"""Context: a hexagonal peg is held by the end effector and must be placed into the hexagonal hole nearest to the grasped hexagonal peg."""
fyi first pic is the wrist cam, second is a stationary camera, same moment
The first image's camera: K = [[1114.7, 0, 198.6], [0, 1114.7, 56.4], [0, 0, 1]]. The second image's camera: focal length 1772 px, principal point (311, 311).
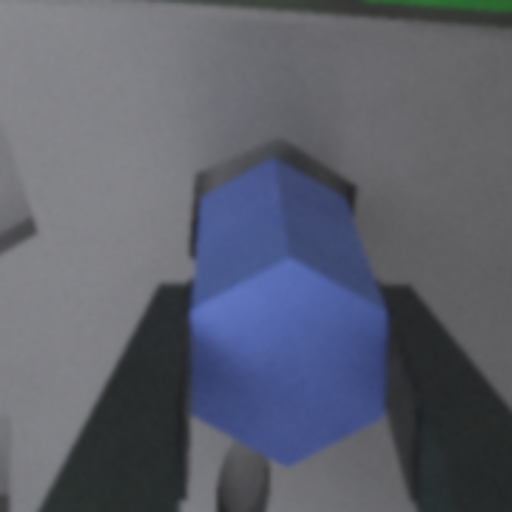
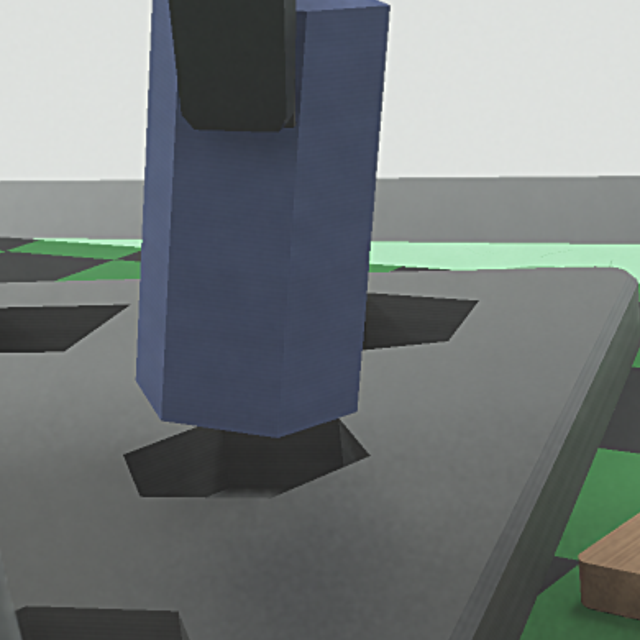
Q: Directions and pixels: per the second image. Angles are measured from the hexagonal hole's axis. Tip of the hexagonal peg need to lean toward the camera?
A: Yes
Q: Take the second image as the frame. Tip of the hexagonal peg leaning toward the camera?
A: No
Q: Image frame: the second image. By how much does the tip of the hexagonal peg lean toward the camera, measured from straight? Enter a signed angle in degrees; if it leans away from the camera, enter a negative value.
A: -3°
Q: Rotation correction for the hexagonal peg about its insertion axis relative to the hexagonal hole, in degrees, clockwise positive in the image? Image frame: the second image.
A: +5
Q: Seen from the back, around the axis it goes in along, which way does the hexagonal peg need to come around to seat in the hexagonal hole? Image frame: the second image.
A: Clockwise
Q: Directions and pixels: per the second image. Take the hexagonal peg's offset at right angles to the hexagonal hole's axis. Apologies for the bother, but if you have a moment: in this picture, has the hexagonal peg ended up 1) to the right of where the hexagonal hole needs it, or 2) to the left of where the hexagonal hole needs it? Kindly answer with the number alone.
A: 1
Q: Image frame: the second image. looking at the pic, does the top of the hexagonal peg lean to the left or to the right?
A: right
